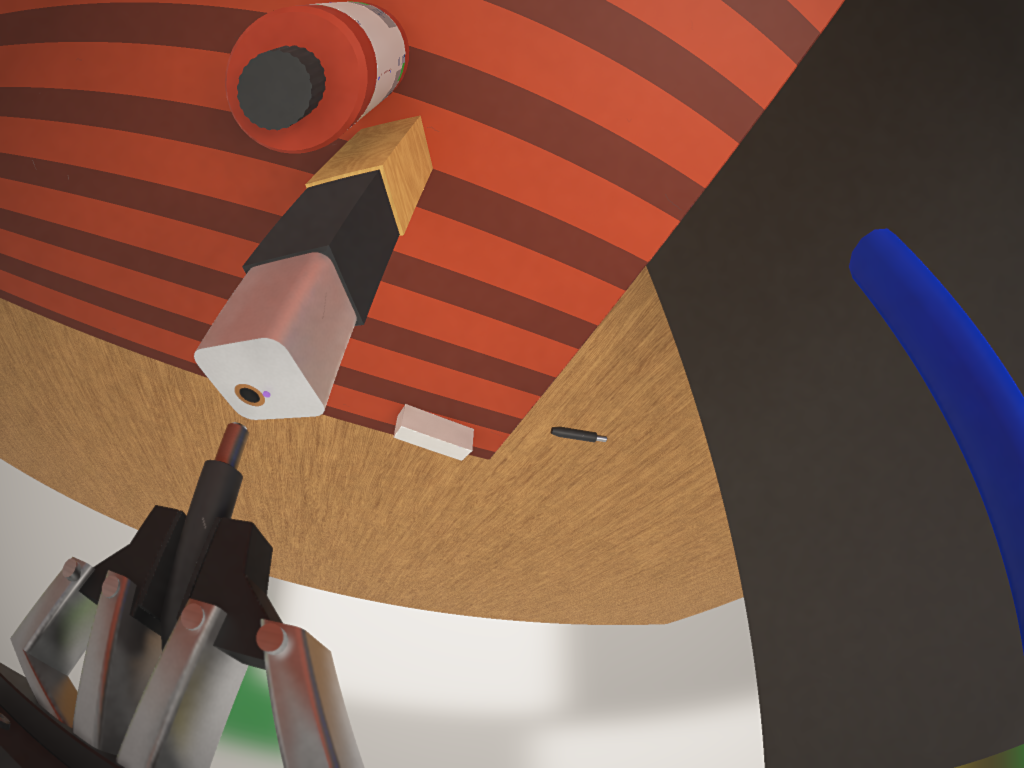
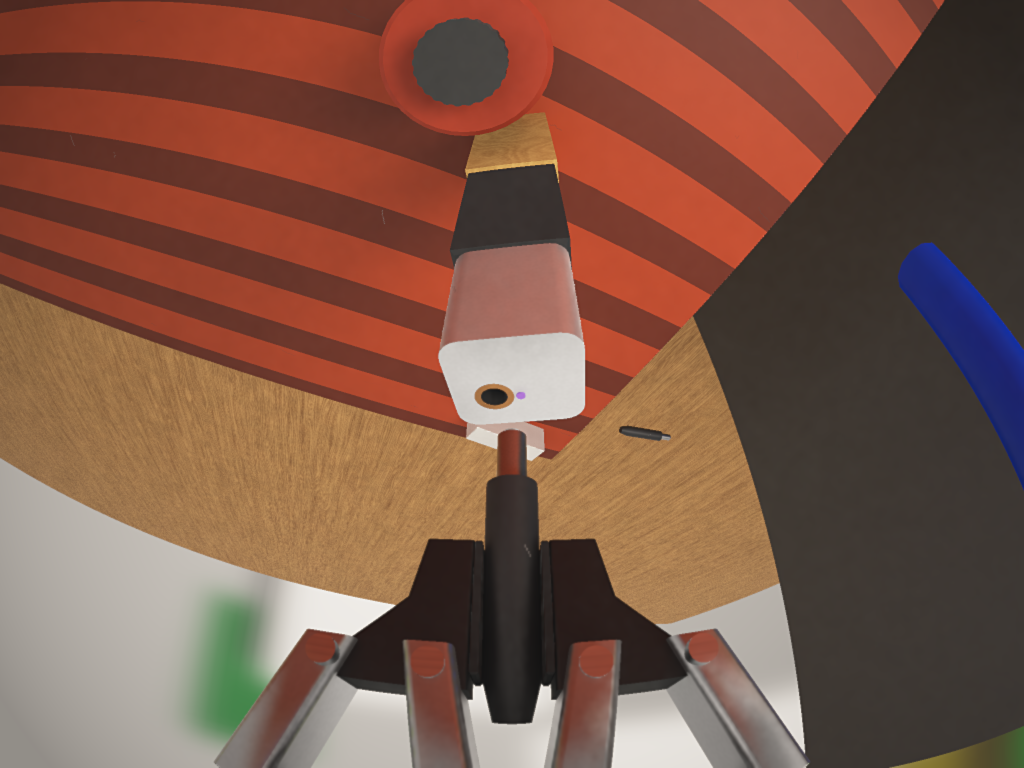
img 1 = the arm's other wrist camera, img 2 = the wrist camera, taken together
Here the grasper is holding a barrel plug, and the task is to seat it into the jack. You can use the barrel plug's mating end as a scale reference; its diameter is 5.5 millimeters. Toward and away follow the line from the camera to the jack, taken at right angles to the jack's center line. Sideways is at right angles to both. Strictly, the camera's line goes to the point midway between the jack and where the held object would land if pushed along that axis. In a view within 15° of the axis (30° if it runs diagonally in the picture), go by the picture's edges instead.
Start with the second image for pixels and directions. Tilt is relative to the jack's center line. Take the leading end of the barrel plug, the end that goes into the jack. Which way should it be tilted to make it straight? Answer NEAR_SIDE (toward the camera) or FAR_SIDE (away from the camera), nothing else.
FAR_SIDE

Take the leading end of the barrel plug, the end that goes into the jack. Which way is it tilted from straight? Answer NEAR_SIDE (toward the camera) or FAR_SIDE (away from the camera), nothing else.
NEAR_SIDE

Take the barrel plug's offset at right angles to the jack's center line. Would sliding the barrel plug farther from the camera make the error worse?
No

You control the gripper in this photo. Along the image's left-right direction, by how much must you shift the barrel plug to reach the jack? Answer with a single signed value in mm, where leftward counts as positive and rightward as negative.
+3.7 mm
